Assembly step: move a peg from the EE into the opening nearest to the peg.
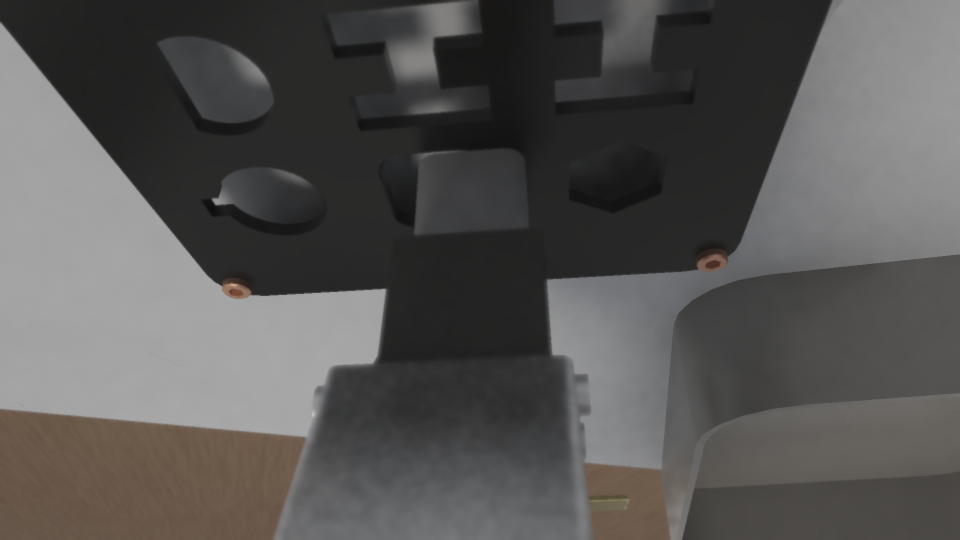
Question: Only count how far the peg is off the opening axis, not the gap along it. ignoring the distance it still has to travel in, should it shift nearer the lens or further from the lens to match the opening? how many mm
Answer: further from the lens, 2.1 mm
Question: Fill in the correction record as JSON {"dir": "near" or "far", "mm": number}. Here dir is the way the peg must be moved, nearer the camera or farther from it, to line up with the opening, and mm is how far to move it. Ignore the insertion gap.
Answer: {"dir": "far", "mm": 2.1}
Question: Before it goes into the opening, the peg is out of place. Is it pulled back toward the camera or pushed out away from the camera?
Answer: Pulled back
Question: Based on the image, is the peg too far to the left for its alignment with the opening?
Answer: No
